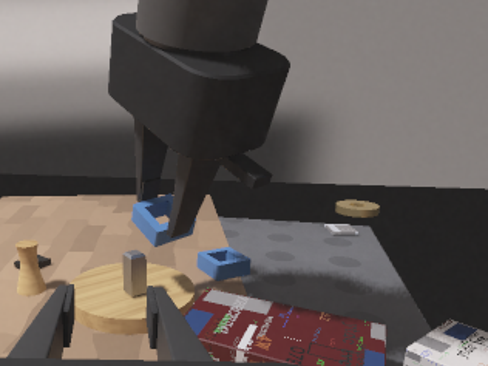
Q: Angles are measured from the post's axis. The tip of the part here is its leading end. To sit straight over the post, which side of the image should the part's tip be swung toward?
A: Right

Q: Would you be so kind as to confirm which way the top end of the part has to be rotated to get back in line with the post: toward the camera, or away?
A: Away

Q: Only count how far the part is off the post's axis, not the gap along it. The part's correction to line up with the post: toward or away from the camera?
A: Toward

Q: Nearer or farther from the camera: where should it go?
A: nearer

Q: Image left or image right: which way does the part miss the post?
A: Image right

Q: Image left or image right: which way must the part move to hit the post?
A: Image left
